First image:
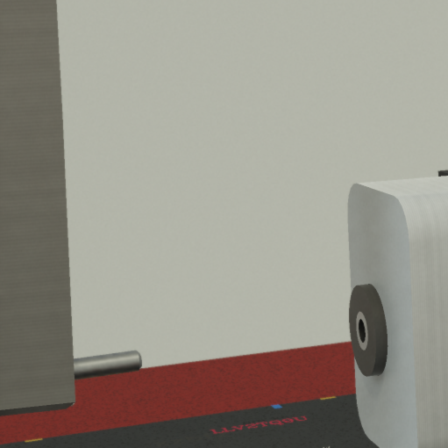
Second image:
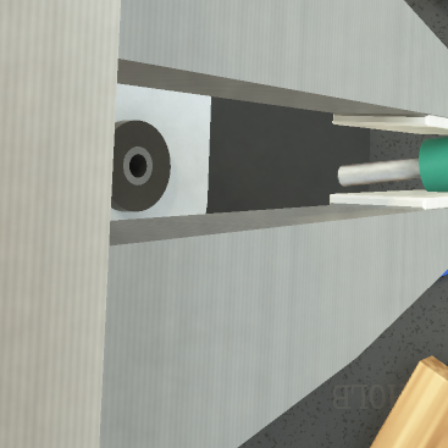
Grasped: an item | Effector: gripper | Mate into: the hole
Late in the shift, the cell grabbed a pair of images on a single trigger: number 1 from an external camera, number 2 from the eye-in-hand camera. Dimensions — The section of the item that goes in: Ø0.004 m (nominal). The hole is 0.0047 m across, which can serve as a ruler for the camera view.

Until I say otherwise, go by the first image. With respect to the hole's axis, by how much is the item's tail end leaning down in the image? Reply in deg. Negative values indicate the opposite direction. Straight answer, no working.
2
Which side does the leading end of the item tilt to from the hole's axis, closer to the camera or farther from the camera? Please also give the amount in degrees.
5 degrees farther
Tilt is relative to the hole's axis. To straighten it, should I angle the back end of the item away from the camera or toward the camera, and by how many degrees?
Away from the camera, 5 degrees
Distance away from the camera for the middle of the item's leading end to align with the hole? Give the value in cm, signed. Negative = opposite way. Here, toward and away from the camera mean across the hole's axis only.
-0.3
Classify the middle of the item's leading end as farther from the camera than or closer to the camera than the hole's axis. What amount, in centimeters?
0.3 cm farther
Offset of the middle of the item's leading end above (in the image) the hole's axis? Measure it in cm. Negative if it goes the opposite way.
-0.1
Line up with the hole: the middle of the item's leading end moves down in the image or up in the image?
Up
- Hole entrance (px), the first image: [362, 330]
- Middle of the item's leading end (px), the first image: [140, 360]
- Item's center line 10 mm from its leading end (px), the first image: [87, 367]
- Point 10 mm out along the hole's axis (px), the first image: [313, 336]
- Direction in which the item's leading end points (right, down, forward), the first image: [0.91, -0.10, 0.40]
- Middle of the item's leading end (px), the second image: [340, 176]
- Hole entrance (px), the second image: [138, 165]
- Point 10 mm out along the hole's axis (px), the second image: [181, 165]
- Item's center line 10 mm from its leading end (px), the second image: [389, 171]
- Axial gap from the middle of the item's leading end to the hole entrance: 4.4 cm
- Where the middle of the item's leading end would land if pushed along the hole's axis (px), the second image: [142, 178]
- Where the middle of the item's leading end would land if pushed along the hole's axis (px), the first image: [358, 335]
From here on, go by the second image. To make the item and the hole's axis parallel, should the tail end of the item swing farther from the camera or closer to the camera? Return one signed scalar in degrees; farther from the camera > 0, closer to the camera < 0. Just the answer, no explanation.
-1
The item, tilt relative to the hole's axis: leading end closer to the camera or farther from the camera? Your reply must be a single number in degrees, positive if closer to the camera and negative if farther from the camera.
1
